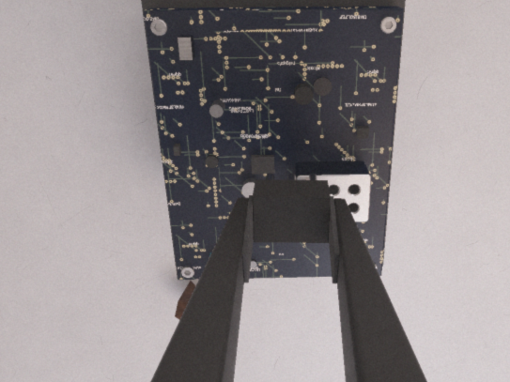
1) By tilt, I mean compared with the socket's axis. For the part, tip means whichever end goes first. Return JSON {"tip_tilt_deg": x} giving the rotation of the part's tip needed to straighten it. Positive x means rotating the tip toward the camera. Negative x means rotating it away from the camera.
{"tip_tilt_deg": 2.2}
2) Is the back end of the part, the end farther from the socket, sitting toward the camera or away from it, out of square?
Toward the camera
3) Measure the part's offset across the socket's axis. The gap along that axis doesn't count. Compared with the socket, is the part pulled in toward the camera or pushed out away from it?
Pulled in
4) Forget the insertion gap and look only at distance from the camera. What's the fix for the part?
Move it away from the camera.
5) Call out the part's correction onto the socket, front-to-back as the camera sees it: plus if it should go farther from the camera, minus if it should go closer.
+8.7 mm
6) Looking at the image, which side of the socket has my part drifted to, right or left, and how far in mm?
Left, 15.2 mm
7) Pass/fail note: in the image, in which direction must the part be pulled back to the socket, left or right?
Right
